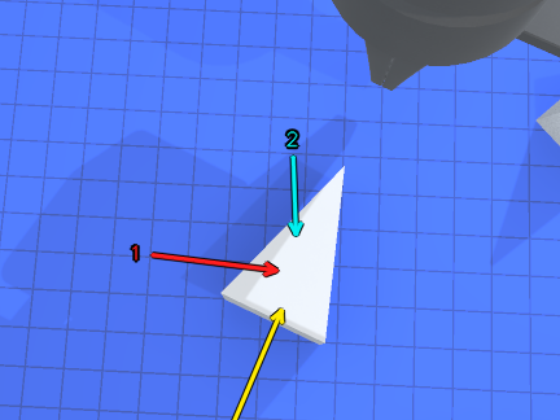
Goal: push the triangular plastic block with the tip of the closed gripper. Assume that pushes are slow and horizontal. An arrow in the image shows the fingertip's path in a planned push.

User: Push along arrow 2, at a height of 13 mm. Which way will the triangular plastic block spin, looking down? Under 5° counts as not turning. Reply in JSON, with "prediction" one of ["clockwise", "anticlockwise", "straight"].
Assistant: {"prediction": "clockwise"}
